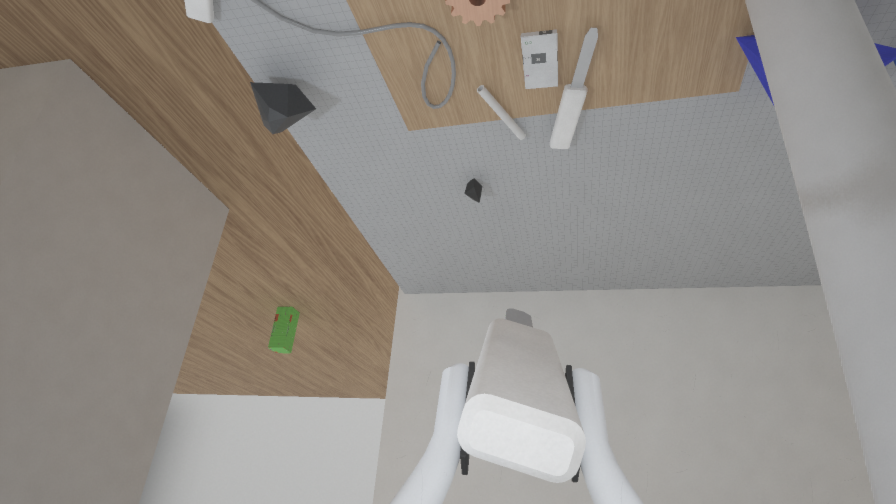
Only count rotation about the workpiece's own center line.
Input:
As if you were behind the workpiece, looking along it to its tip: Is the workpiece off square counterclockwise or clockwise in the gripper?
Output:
clockwise

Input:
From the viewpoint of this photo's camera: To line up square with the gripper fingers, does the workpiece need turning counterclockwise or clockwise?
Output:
counterclockwise
